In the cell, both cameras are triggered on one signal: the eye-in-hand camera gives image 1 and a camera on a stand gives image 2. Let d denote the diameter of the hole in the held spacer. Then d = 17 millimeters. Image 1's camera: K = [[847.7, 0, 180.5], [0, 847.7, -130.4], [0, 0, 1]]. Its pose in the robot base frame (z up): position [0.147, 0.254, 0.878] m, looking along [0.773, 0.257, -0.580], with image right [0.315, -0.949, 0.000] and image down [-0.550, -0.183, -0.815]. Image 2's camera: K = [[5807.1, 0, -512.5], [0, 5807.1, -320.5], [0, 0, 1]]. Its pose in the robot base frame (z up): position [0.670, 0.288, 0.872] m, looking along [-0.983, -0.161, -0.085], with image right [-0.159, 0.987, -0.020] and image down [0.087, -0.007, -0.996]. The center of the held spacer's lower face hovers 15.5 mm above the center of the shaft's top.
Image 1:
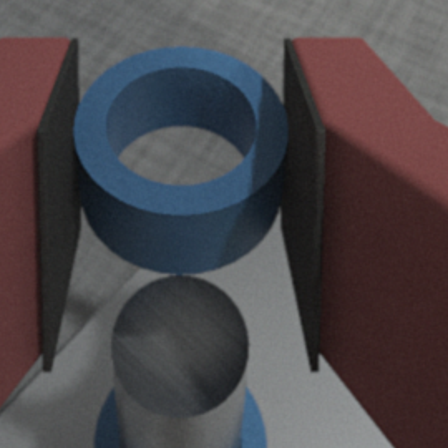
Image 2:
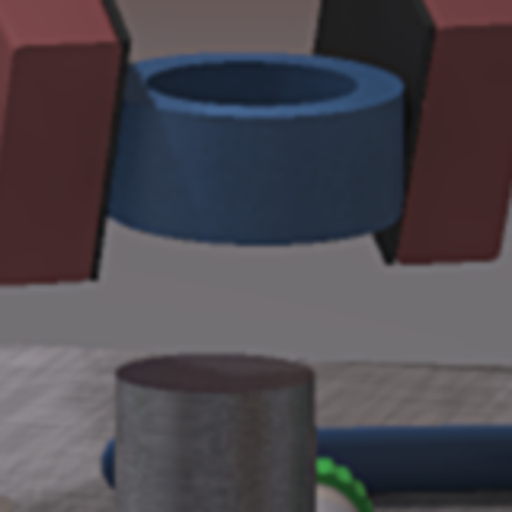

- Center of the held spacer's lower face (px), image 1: (180, 182)
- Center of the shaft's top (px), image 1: (180, 341)
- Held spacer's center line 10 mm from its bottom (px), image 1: (181, 124)
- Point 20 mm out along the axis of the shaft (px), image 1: (180, 248)
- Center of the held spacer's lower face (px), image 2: (250, 210)
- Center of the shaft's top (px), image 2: (214, 373)
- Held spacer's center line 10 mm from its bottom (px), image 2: (251, 89)
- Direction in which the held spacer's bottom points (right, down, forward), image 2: [0.01, 0.99, 0.15]
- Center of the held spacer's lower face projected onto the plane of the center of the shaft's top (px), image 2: (252, 400)
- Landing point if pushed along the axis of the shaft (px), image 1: (180, 253)

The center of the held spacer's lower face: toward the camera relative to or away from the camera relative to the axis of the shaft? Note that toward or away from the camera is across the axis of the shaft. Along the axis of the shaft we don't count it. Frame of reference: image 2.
Toward

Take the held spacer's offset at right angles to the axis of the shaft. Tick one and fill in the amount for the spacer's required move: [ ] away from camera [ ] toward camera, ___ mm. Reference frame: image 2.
Away from camera, 11 mm

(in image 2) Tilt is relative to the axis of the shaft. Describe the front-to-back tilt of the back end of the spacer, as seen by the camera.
Leaning toward the camera
